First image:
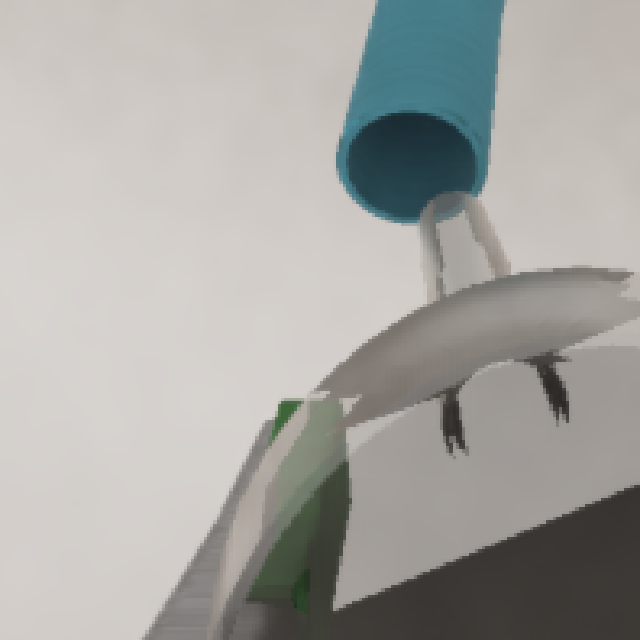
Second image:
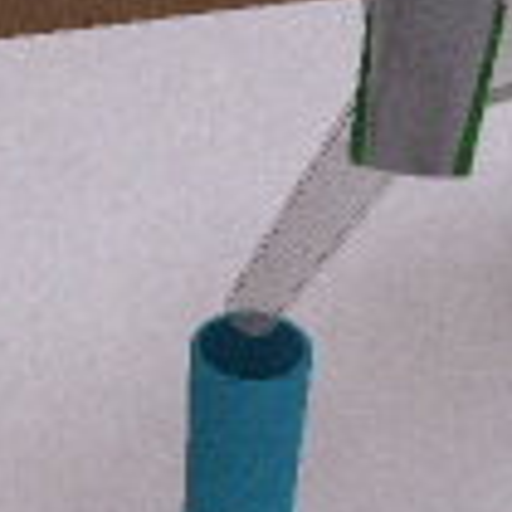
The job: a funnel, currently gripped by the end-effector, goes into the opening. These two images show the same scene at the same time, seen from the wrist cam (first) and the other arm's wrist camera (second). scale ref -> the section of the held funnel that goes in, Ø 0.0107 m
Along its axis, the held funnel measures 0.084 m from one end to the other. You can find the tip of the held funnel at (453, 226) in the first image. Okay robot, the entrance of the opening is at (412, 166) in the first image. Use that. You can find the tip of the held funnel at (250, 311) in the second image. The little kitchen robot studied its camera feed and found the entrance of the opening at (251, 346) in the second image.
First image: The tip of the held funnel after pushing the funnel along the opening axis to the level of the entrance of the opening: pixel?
(461, 162)
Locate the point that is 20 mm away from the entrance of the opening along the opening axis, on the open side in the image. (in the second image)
(259, 244)
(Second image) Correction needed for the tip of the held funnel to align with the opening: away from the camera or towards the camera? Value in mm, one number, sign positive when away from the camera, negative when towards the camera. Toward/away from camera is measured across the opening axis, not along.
+6.4
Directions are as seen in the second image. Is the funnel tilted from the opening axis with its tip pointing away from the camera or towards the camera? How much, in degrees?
Away, 15 deg
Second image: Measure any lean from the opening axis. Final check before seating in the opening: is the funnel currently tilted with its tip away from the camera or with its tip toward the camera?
It is tilted with its tip 15° away from the camera.
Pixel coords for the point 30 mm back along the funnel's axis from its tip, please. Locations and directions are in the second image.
(340, 186)
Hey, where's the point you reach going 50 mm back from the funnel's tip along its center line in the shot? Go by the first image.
(508, 425)
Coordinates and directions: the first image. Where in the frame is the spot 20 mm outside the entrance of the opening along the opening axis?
(392, 279)
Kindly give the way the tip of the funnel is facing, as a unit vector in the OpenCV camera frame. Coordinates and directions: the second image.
[-0.22, 0.49, 0.84]
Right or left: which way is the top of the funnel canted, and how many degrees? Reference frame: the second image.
Right, 20 degrees
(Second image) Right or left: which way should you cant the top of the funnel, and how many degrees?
Left, 20 degrees
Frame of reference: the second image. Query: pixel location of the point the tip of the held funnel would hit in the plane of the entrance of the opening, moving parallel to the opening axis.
(245, 371)
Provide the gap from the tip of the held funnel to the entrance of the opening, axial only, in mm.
12.1 mm
